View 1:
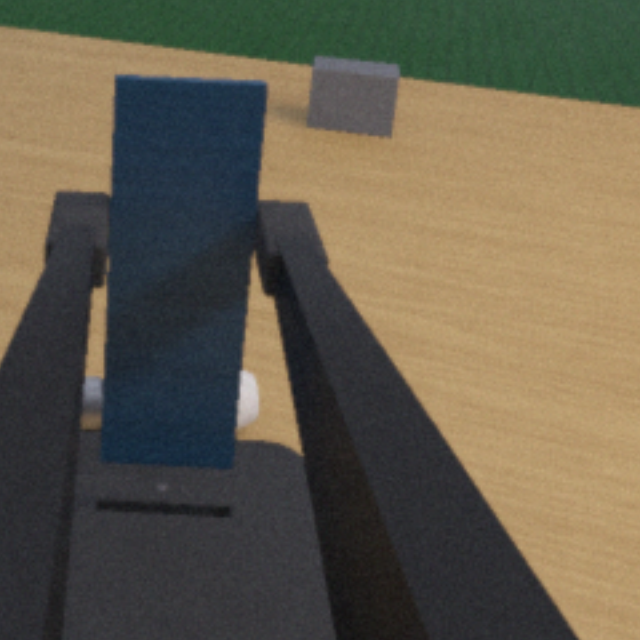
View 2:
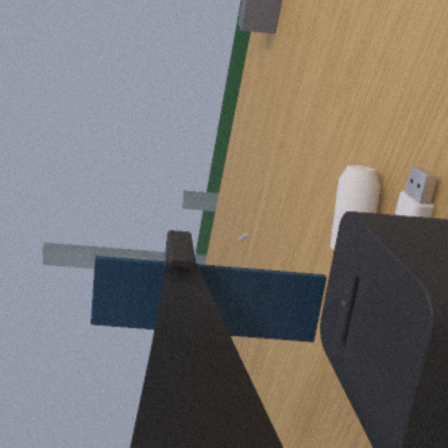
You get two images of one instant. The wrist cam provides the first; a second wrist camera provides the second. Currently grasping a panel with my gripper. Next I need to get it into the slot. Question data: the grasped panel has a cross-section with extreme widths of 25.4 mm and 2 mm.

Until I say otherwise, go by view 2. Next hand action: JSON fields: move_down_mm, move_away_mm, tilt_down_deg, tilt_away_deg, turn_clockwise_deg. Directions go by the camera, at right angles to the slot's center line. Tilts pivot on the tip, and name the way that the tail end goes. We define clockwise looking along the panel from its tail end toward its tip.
{"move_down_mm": 0.0, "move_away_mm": 0.1, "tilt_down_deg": 0, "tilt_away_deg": 0, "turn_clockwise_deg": 0}

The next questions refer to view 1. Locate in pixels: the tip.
[166, 463]

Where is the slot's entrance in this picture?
[162, 506]

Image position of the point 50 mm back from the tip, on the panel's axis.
[181, 230]

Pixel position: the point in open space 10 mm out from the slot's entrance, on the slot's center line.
[165, 464]

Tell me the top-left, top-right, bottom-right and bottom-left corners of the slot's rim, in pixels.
[96, 497], [229, 504], [230, 515], [95, 508]

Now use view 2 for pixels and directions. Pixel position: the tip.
[319, 308]

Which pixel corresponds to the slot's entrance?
[349, 311]

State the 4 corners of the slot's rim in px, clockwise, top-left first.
[355, 275], [358, 279], [344, 346], [341, 341]

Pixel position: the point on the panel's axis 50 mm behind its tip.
[175, 297]

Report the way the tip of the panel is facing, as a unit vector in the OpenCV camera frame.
[1.00, 0.09, 0.02]

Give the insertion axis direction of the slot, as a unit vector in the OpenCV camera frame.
[1.00, 0.09, 0.02]

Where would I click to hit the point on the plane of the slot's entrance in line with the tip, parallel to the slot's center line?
[349, 311]

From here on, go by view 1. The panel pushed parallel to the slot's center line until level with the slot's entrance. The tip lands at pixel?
[163, 506]

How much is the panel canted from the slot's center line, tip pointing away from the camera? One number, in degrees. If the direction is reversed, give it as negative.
0
